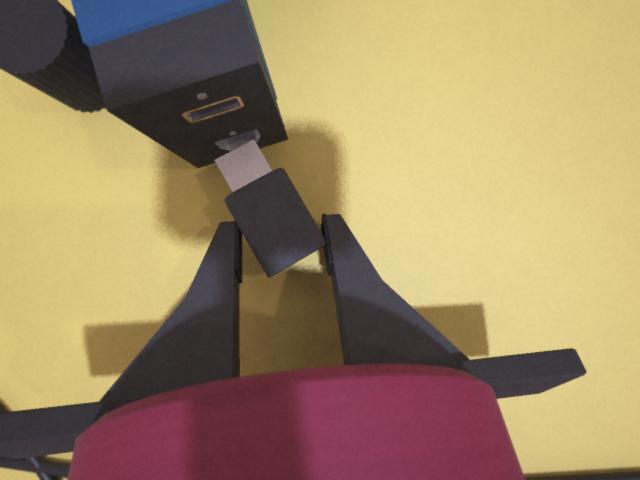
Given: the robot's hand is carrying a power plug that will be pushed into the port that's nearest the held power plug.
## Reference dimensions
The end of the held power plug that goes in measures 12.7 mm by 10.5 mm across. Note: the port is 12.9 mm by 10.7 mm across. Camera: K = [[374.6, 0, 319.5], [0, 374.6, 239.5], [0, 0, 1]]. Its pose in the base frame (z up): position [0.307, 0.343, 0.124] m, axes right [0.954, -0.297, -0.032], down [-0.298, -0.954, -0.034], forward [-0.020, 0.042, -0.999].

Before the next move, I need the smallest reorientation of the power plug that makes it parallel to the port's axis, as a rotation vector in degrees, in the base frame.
[0, 0, -13]

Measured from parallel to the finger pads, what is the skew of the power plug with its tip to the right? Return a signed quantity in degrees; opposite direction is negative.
-25

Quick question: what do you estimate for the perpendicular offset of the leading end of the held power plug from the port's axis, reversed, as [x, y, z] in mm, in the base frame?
[1.9, 0.0, -1.3]

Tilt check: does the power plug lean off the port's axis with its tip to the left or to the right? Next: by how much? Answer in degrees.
Left, 13°

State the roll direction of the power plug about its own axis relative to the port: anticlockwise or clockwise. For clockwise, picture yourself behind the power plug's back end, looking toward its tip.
Clockwise

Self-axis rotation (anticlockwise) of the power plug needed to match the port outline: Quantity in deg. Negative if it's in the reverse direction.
+7
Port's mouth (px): (239, 141)
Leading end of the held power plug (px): (236, 154)
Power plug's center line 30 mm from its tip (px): (286, 241)
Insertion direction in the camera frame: [-0.30, -0.95, 0.04]
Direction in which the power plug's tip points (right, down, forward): [-0.50, -0.86, 0.04]
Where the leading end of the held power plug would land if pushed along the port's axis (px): (232, 141)
